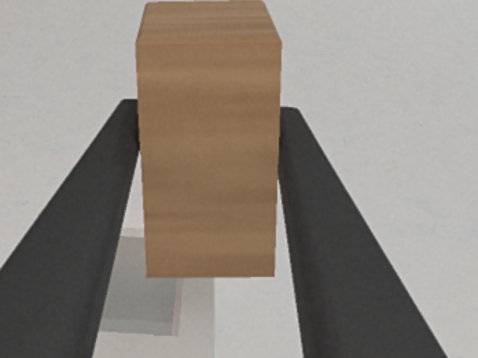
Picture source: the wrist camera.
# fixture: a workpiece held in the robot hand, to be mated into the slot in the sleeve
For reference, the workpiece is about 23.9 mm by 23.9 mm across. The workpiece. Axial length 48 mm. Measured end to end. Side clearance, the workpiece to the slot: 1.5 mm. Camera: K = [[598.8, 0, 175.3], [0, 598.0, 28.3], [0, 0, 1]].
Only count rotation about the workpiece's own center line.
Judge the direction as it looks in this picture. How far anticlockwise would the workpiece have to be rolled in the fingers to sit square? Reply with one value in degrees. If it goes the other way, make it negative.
-3
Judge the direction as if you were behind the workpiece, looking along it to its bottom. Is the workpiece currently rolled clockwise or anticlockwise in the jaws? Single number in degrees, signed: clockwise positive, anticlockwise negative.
-3
